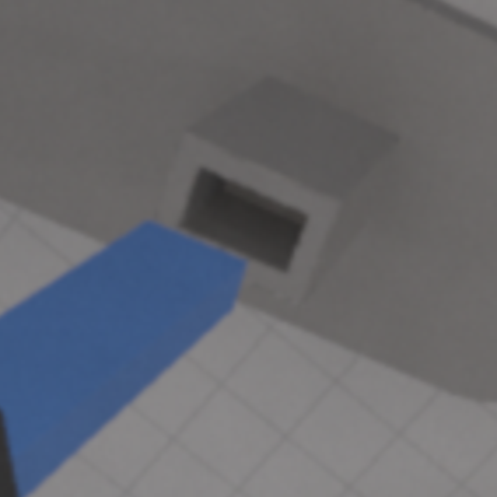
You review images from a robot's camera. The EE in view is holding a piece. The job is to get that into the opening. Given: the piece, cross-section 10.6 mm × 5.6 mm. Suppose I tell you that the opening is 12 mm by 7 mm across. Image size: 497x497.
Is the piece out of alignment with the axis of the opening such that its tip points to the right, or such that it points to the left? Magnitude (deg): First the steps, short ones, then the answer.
Tip at [192, 264]
30 mm back along its center line: [67, 360]
If it were straight, that would be at [87, 362]
The difference has a component of 20.1 px to the left
At about 11.96 px/mm, that's 20.1 / 11.96 = 1.7 mm
Its back end leans asin(1.7 / 30) = 3° that way, so its tip points to the right
Answer: 3 deg right
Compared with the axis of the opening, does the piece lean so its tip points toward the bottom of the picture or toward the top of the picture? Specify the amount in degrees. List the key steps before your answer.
Tip at [192, 264]
30 mm back along its center line: [67, 360]
If it were straight, that would be at [87, 362]
The difference has a component of 1.5 px toward the top of the picture
At about 11.53 px/mm, that's 1.5 / 11.53 = 0.1 mm
Its back end leans asin(0.1 / 30) = 0° that way
Answer: 0 deg
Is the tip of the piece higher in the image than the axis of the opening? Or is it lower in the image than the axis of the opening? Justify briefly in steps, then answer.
Tip at [192, 264], opening at [243, 221]
Gap along the axis ≈ 8.5 mm
Pushed straight in, it lands at [215, 242]
Its miss has a component of 20.9 px toward the bottom of the picture
Scale that way ≈ 9.34 px/mm
Offset = 20.9 / 9.34 = 2.2 mm
Answer: Lower
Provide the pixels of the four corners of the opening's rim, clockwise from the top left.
[199, 167], [308, 215], [286, 274], [178, 227]
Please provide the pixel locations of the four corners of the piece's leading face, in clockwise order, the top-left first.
[152, 224], [244, 262], [231, 302], [141, 265]
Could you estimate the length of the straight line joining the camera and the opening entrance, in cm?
17.0 cm
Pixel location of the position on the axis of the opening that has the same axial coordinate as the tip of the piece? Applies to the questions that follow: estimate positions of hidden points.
[221, 242]
